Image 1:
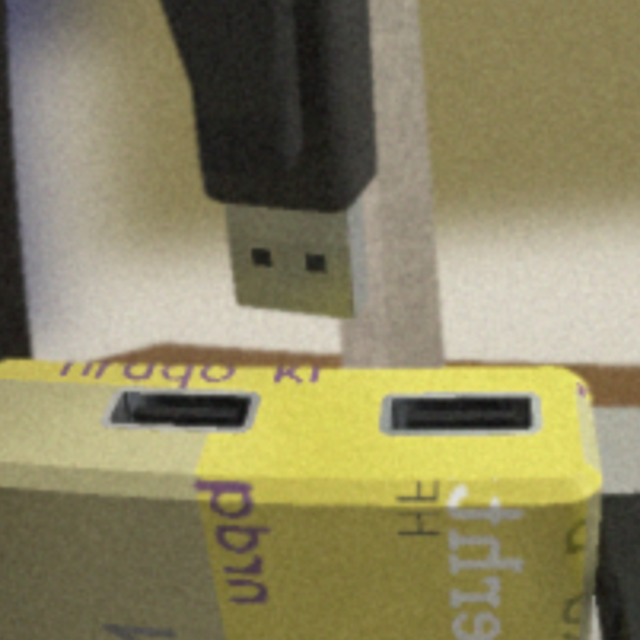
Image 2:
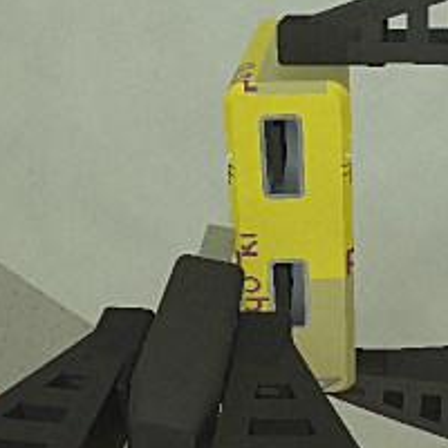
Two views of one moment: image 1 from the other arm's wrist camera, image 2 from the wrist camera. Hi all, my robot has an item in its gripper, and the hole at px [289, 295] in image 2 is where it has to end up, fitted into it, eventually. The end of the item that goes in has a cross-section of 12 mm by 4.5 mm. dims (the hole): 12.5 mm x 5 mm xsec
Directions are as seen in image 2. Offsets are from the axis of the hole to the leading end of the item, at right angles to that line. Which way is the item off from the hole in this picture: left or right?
left
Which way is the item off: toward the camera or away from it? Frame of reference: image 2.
Toward the camera, 8 mm.
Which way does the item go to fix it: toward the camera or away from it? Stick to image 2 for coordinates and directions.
Away from the camera, 8 mm.
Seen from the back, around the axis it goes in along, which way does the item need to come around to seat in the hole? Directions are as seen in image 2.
Counterclockwise
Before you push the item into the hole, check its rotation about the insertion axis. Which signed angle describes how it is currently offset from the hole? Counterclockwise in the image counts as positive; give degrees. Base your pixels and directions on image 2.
-13°
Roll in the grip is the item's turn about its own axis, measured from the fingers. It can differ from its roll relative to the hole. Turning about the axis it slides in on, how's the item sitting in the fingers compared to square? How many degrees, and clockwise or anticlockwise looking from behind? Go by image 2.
13 degrees clockwise
